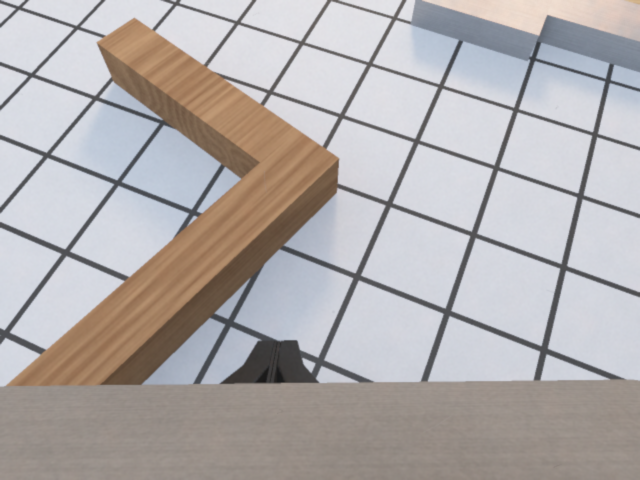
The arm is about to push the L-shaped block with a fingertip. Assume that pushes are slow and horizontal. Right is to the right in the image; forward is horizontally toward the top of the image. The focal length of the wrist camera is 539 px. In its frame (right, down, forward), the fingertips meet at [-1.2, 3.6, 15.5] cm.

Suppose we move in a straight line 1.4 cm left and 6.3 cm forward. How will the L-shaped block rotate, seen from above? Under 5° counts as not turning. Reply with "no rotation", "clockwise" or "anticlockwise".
anticlockwise
